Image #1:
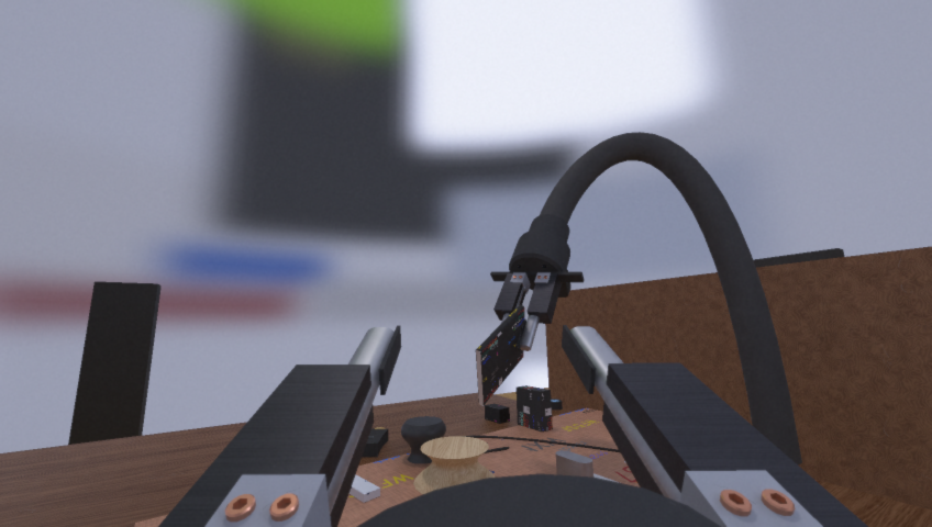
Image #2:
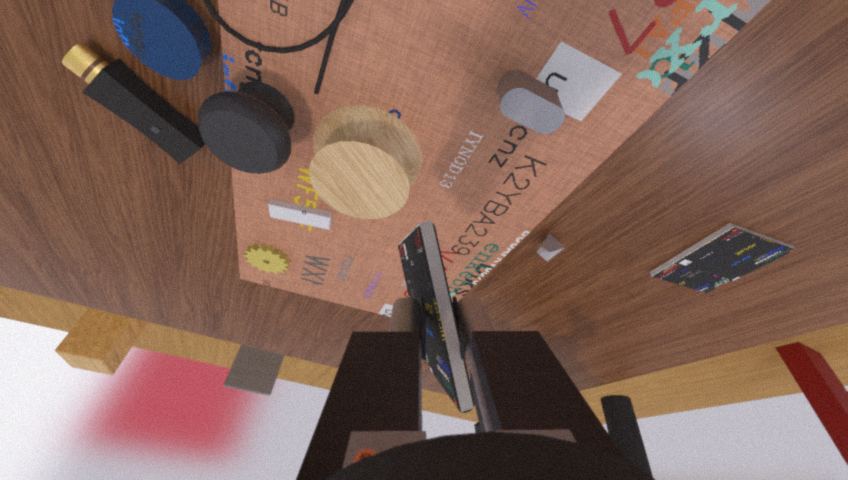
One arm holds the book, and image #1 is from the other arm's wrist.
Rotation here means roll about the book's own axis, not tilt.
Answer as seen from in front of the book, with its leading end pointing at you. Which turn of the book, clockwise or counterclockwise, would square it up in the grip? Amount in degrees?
counterclockwise, 13 deg
